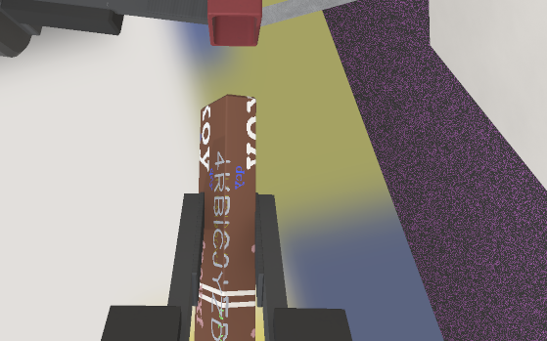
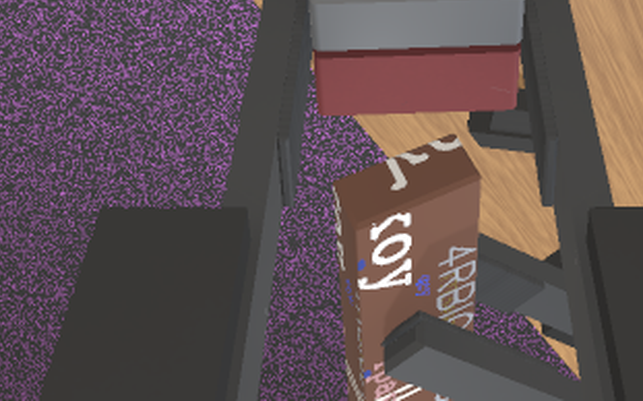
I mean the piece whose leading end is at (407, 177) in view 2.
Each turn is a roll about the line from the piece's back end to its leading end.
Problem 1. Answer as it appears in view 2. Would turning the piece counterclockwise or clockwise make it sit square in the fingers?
Clockwise
